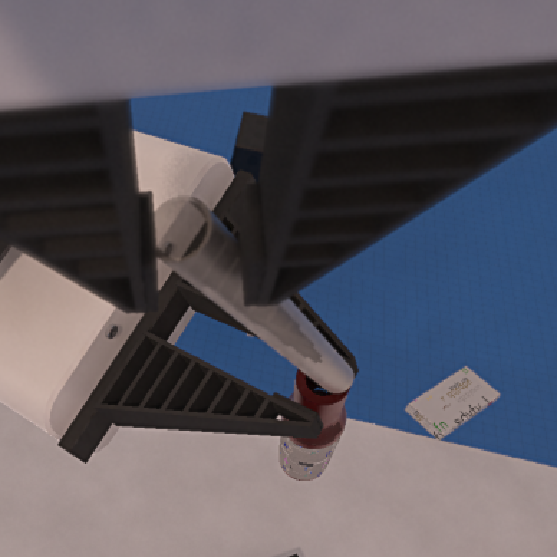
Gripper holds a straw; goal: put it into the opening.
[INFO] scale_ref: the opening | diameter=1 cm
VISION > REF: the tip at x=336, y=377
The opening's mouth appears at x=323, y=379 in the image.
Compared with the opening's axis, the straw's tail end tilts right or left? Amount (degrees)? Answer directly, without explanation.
12° left

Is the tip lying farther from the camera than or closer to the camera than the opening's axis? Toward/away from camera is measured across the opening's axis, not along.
Farther

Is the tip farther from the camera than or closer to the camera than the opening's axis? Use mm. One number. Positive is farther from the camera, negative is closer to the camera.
1.2

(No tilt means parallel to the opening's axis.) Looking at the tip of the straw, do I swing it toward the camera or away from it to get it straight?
Toward

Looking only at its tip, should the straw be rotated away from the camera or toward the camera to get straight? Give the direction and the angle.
Toward the camera, 10°

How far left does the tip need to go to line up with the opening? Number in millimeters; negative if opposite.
3.4

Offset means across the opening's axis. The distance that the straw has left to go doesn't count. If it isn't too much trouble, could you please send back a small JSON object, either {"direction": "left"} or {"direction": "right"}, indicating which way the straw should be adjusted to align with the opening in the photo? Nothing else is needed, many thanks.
{"direction": "left"}

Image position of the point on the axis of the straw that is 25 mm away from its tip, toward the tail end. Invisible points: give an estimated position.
x=320, y=361

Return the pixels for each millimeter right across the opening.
3.6

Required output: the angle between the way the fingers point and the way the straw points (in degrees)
22

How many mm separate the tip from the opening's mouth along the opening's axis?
1.4 mm

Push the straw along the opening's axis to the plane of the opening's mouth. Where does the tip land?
x=336, y=378
